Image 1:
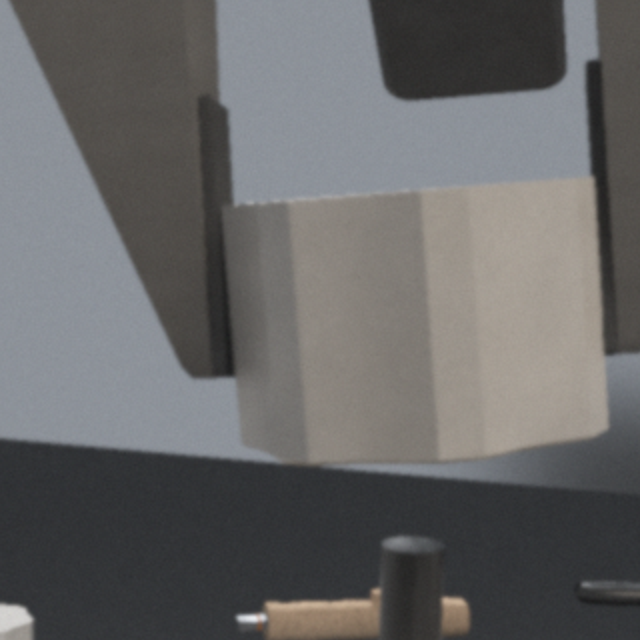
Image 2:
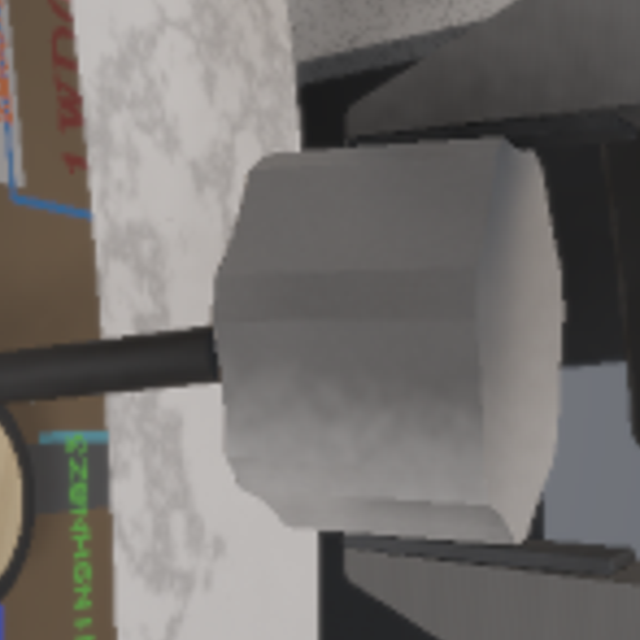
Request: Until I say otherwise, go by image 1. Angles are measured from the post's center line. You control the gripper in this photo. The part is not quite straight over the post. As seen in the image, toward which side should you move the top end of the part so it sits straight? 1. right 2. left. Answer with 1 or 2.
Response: 1
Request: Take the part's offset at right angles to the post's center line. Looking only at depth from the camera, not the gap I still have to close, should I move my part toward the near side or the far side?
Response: Toward the near side.
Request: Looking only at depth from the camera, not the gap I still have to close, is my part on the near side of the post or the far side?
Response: It's on the far side.
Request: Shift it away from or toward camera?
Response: Toward
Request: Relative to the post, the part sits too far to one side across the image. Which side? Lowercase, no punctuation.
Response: right
